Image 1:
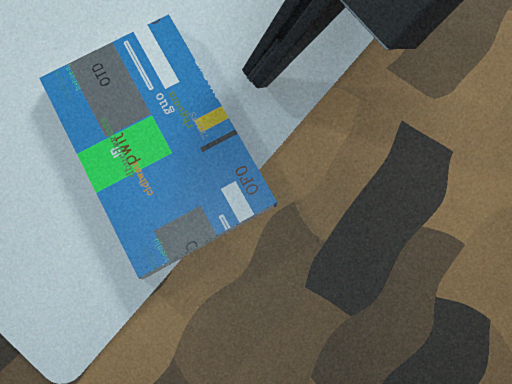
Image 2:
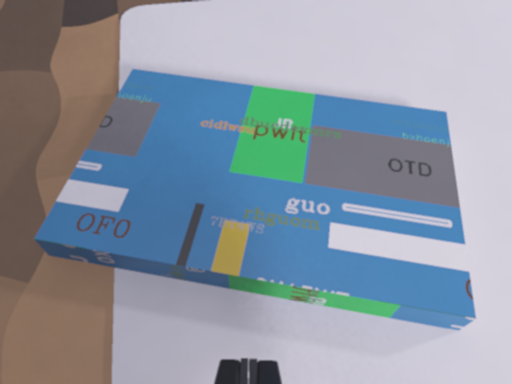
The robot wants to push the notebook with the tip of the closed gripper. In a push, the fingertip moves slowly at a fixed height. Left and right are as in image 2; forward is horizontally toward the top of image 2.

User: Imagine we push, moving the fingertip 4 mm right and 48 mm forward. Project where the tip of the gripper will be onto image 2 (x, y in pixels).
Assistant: (260, 232)

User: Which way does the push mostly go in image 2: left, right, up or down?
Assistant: up

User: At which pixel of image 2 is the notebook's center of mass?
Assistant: (266, 176)

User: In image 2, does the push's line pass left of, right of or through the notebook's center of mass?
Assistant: Through it

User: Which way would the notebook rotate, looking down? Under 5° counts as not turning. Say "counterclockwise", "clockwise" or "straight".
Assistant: straight
